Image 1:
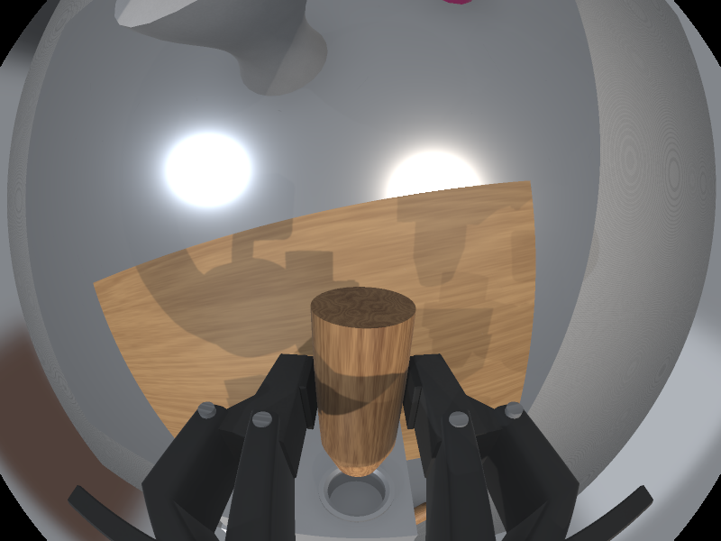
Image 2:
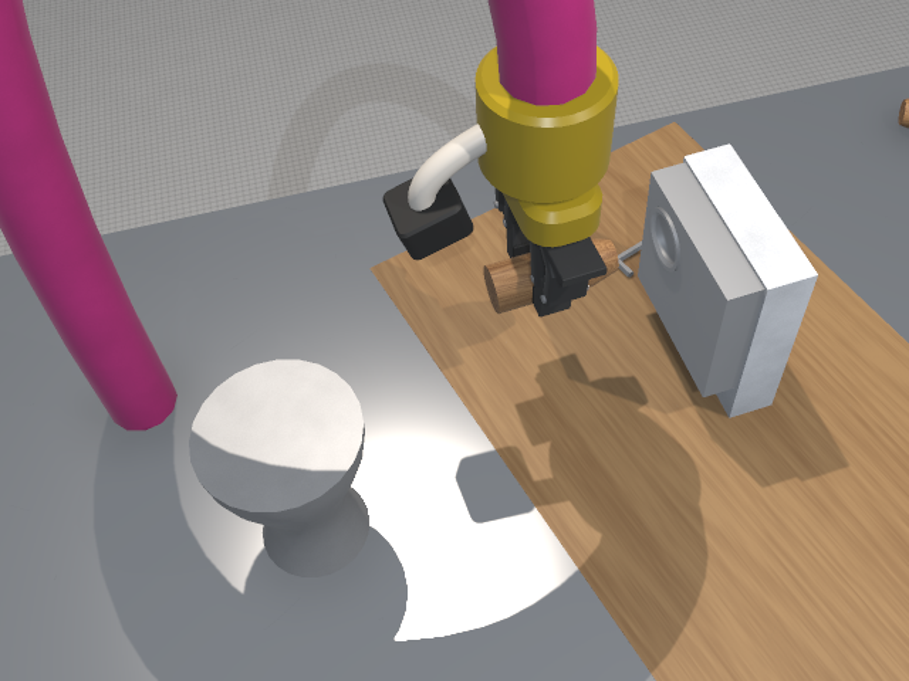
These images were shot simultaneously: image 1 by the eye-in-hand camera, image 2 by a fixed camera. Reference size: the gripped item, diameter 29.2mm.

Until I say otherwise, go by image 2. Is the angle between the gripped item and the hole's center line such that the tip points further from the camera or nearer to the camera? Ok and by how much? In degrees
0.0°
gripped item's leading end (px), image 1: (357, 459)
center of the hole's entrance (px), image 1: (356, 488)
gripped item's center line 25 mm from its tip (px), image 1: (358, 424)
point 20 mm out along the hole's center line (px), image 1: (357, 471)
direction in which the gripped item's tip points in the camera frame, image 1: [-0.03, 0.96, 0.26]
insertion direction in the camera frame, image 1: [-0.03, 0.96, 0.26]
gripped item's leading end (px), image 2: (612, 254)
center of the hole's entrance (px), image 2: (662, 240)
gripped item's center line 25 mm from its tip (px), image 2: (572, 266)
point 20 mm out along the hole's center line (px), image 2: (631, 249)
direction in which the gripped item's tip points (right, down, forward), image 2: [0.95, -0.28, 0.12]
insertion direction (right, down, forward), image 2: [0.95, -0.28, 0.12]
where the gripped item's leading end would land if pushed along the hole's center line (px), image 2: (663, 240)
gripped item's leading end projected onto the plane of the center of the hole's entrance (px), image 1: (356, 489)
